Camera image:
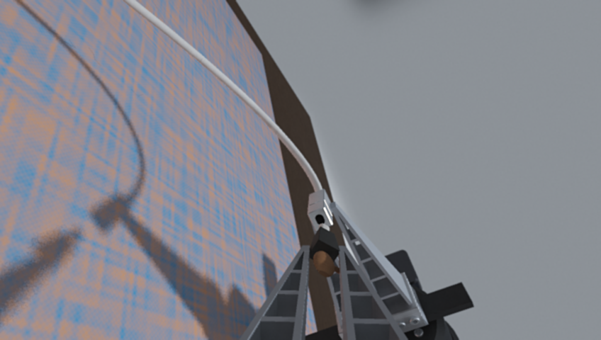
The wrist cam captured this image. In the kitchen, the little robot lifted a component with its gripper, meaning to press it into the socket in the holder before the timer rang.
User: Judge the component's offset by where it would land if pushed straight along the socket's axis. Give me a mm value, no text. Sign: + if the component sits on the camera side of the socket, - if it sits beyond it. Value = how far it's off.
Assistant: 0.7
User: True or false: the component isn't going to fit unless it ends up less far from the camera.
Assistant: False
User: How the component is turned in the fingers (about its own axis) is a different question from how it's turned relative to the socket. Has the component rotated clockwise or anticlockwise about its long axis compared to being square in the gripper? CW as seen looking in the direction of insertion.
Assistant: clockwise
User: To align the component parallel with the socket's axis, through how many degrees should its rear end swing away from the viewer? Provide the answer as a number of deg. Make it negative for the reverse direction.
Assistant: 0
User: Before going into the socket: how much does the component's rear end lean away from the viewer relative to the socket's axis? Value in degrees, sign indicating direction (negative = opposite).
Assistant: 0
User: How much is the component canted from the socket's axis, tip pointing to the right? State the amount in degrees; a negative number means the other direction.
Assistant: 0
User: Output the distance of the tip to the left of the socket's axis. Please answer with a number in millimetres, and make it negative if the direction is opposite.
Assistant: -1.6
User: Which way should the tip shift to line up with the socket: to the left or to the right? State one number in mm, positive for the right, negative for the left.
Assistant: -1.6
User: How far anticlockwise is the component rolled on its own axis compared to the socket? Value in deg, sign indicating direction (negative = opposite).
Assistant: 36
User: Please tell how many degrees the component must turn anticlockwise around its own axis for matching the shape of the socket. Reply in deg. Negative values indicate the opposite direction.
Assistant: -36
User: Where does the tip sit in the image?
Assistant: (323, 227)
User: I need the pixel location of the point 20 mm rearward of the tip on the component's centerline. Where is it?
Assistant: (323, 252)
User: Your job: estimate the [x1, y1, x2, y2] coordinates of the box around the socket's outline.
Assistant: [315, 214, 325, 224]
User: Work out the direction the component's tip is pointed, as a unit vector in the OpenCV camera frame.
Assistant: [0.05, -0.29, 0.95]
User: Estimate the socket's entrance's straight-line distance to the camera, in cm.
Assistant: 16.8 cm
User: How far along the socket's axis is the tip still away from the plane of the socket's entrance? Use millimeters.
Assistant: 9.5 mm
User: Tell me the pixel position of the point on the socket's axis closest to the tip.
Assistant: (319, 229)
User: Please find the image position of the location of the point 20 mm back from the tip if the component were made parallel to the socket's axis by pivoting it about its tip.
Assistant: (323, 252)
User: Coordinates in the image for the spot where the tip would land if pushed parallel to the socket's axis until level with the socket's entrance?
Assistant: (323, 218)
